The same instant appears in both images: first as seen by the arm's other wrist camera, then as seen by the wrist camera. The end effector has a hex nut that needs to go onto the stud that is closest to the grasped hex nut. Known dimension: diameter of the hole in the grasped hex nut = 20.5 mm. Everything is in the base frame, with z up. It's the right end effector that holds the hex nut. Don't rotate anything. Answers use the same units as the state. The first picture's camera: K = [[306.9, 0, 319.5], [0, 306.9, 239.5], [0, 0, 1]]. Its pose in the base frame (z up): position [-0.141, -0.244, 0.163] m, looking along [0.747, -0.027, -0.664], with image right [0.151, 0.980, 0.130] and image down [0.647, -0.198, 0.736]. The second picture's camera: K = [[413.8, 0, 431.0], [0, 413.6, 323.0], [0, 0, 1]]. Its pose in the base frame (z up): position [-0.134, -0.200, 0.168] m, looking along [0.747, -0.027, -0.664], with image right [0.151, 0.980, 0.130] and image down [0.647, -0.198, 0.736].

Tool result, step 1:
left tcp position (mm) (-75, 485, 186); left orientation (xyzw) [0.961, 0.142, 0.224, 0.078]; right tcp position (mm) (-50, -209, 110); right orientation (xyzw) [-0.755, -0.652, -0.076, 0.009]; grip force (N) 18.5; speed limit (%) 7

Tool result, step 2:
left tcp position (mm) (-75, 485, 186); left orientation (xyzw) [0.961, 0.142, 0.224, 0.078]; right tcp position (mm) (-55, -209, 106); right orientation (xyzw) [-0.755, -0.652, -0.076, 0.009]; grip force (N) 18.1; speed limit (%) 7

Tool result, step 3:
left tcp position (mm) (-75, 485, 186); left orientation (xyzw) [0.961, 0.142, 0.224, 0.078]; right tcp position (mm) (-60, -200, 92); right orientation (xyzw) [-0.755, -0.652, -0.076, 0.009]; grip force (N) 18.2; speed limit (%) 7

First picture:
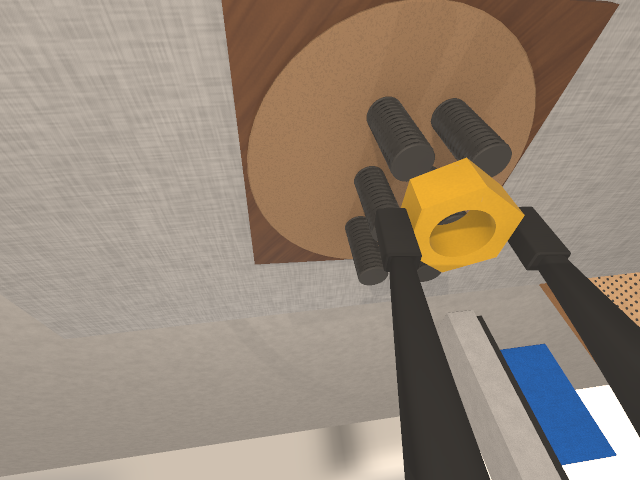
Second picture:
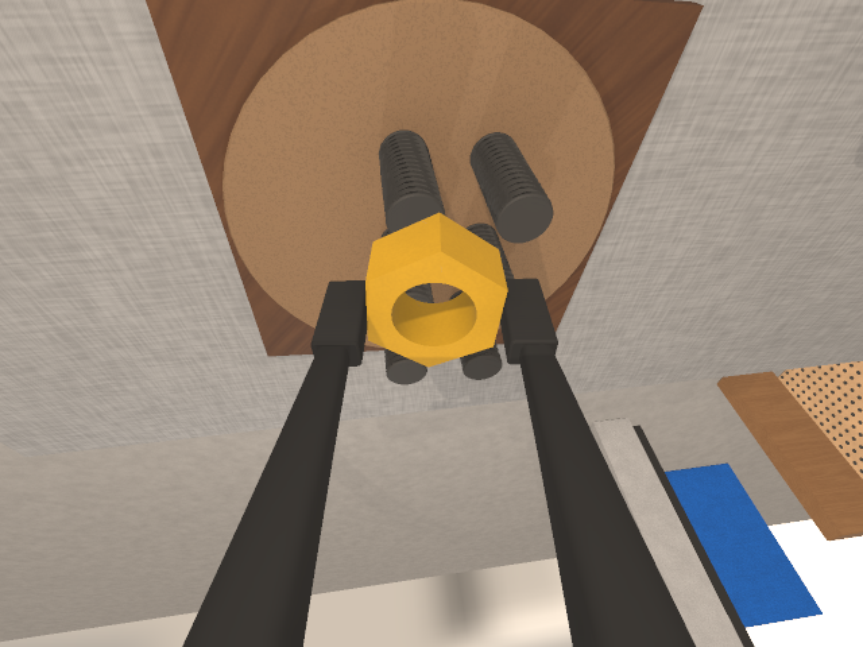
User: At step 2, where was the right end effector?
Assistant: (-55, -209, 106)
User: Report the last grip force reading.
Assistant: 18.2 N
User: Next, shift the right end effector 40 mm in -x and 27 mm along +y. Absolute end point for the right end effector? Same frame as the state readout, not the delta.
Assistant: (-100, -173, 92)
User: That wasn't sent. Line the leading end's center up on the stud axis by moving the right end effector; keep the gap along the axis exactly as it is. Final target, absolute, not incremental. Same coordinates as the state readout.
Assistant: (-58, -202, 92)
